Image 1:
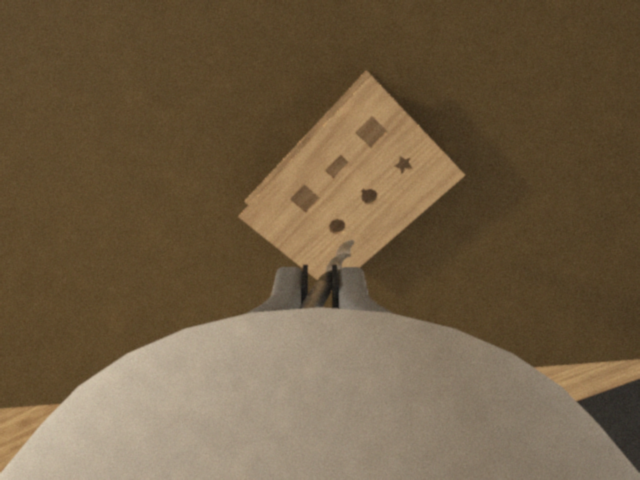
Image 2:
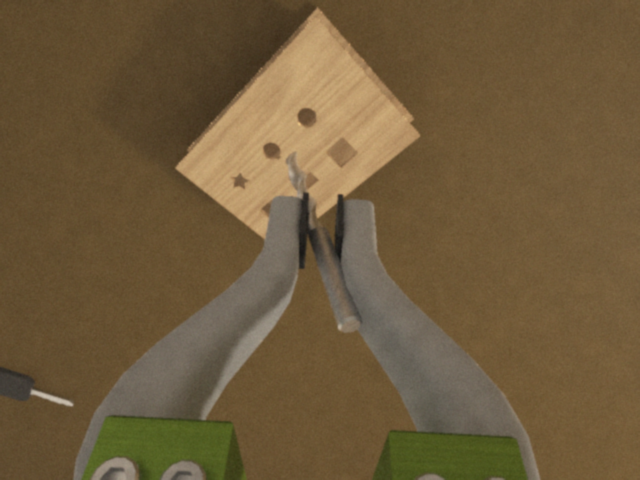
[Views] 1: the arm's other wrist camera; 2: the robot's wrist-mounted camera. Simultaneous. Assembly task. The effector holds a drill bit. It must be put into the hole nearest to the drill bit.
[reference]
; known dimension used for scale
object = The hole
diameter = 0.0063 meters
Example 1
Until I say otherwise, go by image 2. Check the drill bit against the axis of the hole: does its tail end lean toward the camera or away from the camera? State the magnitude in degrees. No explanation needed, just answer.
Away, 4°
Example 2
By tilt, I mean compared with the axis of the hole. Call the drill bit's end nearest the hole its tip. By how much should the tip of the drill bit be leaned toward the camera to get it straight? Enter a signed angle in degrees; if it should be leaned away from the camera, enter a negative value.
-4°
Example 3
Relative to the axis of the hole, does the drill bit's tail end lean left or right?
Right
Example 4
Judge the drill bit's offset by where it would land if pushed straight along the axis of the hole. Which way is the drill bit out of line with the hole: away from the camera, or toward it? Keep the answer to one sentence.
It is out of line away from the camera.
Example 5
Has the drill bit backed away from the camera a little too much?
Yes
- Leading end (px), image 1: (349, 244)
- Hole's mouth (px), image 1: (337, 227)
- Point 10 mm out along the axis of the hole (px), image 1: (338, 238)
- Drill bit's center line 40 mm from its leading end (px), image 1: (316, 299)
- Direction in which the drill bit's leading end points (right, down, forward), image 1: [0.27, -0.34, 0.90]
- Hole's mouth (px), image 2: (306, 117)
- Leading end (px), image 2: (291, 157)
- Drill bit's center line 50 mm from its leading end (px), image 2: (336, 284)
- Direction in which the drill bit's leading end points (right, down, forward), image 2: [-0.23, -0.67, 0.71]
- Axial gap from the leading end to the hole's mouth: 22.0 mm
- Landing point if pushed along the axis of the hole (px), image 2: (297, 128)
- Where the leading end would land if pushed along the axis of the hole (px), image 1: (345, 217)
